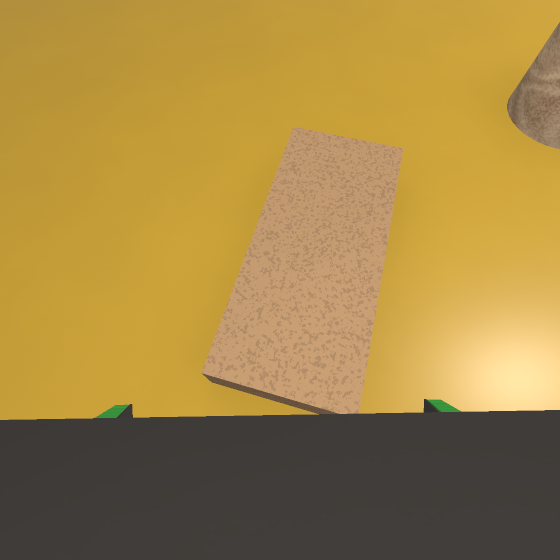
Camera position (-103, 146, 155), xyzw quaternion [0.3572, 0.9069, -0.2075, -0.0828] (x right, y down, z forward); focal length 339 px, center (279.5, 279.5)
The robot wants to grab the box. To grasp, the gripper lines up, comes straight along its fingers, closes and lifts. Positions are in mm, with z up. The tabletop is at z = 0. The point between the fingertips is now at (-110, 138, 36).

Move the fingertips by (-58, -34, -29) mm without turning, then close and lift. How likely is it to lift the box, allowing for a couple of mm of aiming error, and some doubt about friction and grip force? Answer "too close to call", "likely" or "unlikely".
likely

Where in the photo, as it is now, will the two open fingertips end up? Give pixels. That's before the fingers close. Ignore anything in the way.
(220, 276) and (416, 273)

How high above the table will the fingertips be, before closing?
7 mm
